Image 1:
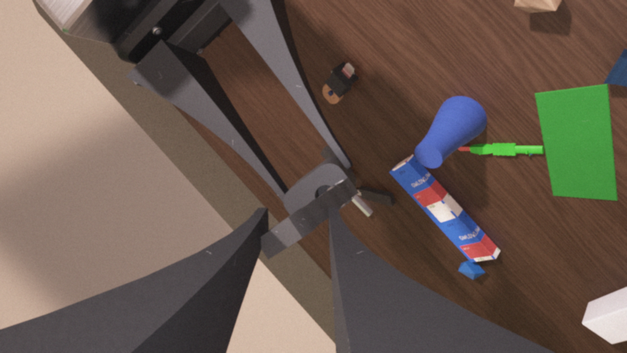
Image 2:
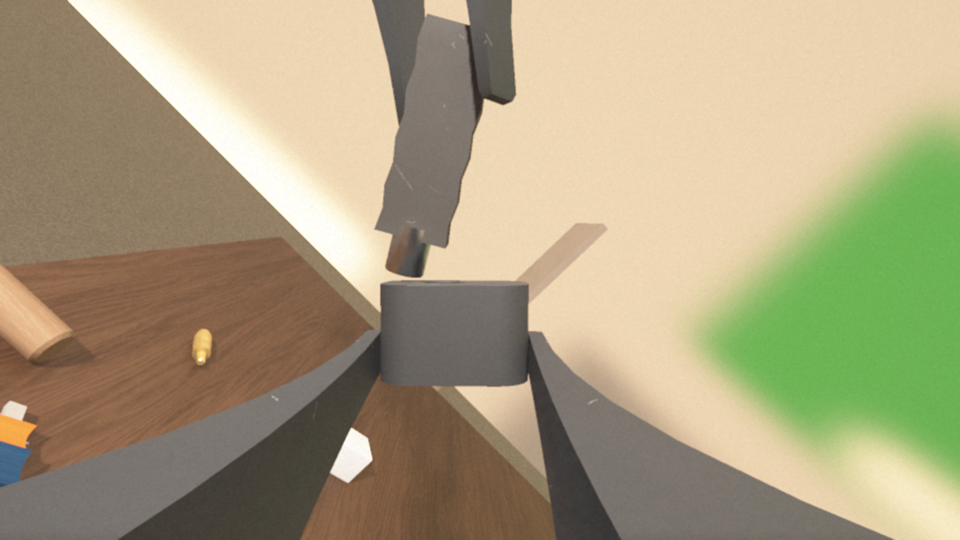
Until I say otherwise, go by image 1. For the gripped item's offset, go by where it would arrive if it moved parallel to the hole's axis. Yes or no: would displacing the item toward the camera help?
No
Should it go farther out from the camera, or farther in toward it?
Farther out from the camera, 7.1 mm.
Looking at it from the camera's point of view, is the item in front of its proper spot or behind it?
front
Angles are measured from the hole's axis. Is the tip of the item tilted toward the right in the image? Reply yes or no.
yes
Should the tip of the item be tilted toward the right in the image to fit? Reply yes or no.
no
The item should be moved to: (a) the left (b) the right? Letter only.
a
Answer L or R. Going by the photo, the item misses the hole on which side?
R
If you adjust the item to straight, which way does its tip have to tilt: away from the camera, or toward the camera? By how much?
Away from the camera, 8 degrees
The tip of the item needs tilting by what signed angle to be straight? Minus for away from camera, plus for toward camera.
-8°
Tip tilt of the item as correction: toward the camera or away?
As correction, the tip should be tilted 8° away from the camera.
